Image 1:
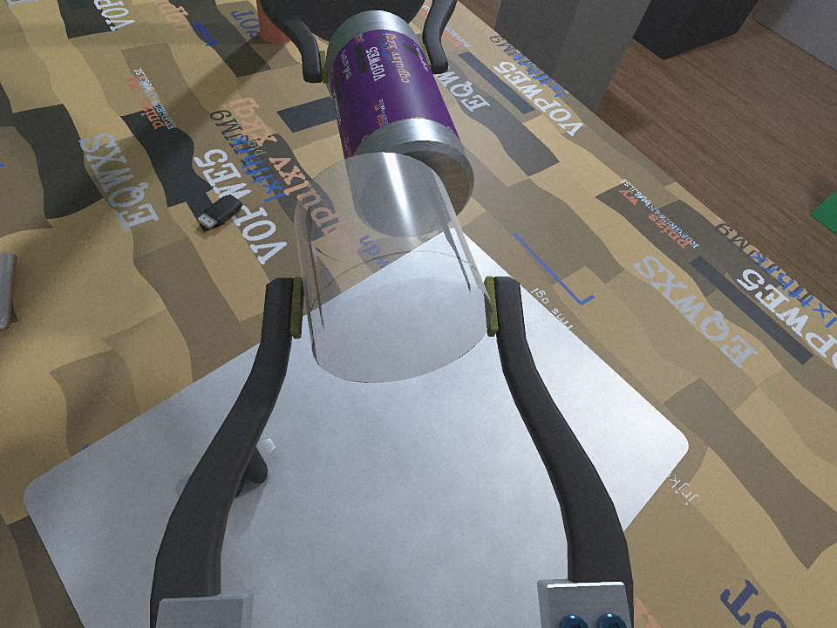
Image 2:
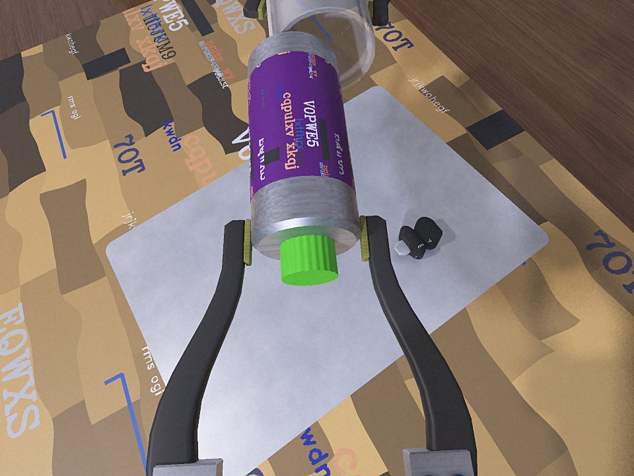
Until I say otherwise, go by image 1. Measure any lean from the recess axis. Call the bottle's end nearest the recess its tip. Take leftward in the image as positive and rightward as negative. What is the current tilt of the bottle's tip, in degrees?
1.6°
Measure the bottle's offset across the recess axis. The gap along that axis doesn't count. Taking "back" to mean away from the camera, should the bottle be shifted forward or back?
forward
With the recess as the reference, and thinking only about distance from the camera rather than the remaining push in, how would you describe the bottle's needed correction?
Closer to the camera
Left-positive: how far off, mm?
-14.3 mm
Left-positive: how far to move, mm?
14.3 mm
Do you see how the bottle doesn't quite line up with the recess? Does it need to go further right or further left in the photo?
It needs to go further left.
